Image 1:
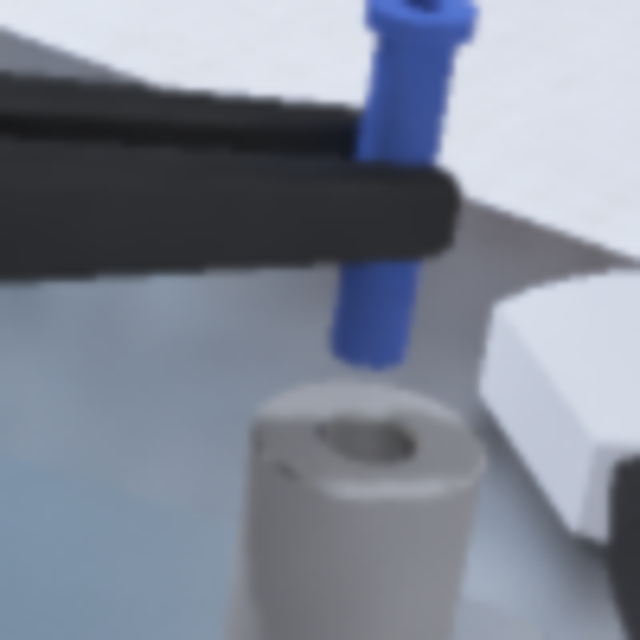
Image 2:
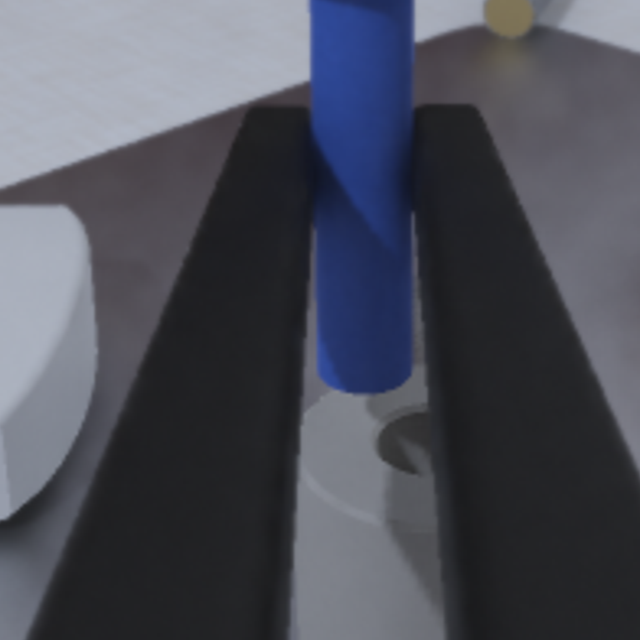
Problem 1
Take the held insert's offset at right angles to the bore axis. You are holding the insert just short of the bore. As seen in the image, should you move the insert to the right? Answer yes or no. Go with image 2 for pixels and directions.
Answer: Yes
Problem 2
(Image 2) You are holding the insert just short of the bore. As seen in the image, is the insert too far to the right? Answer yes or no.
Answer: No
